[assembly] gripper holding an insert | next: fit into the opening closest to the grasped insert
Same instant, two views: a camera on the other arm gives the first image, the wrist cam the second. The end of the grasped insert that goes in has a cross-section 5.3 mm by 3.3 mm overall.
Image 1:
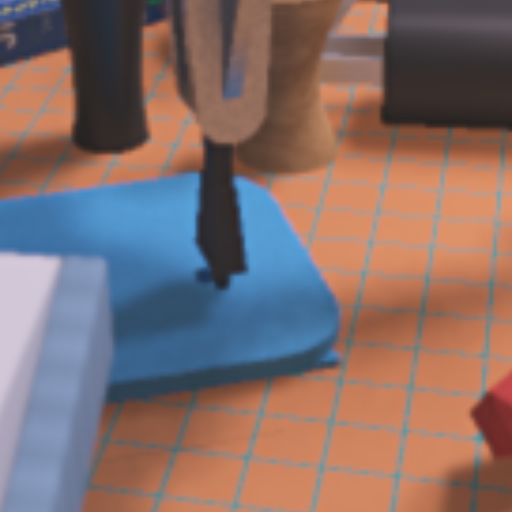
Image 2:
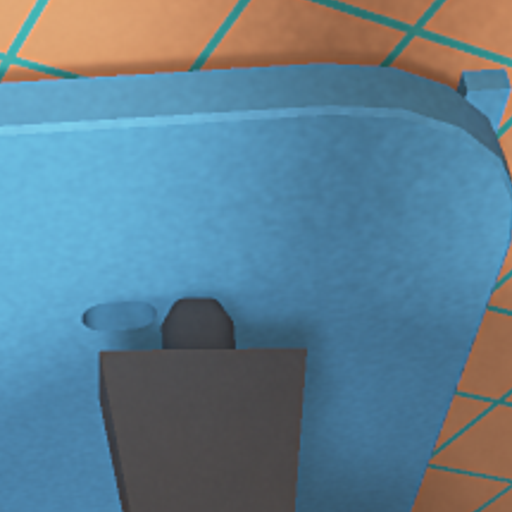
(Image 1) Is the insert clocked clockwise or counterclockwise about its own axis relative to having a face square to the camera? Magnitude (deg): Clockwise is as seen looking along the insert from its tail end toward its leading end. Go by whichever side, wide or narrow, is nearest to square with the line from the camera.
Hard to tell from this view: probably between 7 degrees clockwise and 51 degrees counterclockwise. A closer look or another angle would help.

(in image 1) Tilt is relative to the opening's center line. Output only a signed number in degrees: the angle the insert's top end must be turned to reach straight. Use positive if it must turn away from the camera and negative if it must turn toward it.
-4

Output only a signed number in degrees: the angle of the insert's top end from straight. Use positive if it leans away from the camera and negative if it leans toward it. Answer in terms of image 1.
4

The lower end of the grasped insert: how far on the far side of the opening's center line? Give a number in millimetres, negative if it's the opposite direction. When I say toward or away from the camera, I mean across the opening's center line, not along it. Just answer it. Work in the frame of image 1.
-5.0

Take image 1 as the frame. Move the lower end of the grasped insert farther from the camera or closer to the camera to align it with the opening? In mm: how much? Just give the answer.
5.0 mm farther

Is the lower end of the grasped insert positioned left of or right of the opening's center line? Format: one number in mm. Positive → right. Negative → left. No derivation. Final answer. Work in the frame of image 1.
3.0

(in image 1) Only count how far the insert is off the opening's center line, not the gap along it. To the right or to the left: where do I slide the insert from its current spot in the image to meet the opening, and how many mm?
To the left, 3.0 mm
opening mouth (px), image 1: [205, 275]
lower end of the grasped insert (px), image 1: [221, 286]
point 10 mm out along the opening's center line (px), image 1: [204, 229]
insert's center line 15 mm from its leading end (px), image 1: [219, 212]
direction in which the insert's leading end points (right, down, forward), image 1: [0.06, 0.88, 0.47]
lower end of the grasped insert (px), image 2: [196, 306]
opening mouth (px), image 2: [119, 316]
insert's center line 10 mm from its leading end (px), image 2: [203, 423]
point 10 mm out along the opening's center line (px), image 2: [132, 431]
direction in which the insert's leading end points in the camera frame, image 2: [-0.01, -0.85, 0.53]
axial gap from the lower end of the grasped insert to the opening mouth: 0.8 mm
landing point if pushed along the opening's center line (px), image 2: [195, 297]
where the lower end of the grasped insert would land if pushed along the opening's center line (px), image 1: [221, 289]
